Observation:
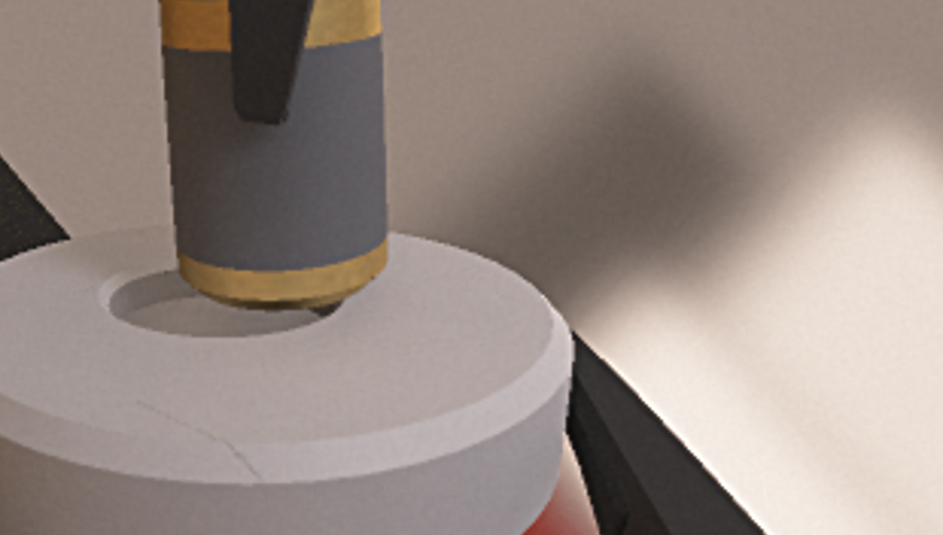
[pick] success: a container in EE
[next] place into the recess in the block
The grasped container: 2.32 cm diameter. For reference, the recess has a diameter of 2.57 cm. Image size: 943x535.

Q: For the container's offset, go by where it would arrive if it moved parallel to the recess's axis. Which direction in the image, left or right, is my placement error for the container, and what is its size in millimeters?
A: Right, 7 mm
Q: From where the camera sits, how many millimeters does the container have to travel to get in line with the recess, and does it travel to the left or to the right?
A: 7 mm, to the left
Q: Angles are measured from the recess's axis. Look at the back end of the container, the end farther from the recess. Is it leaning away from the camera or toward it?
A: Toward it
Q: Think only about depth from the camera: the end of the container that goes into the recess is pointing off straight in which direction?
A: Away from the camera
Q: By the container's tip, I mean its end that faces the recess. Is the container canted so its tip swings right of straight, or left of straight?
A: Right
